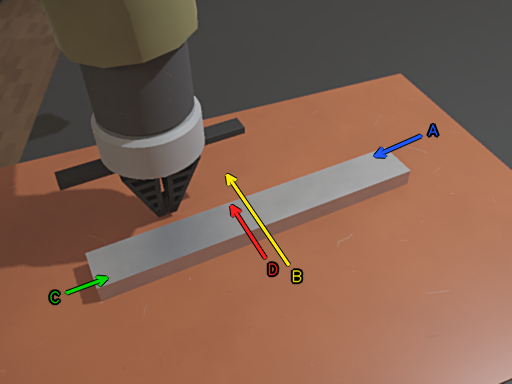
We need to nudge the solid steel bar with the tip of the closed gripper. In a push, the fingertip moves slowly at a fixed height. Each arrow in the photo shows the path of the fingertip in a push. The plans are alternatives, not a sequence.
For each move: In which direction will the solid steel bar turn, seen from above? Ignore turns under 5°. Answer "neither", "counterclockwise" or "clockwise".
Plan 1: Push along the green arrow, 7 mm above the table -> neither
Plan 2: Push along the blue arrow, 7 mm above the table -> neither
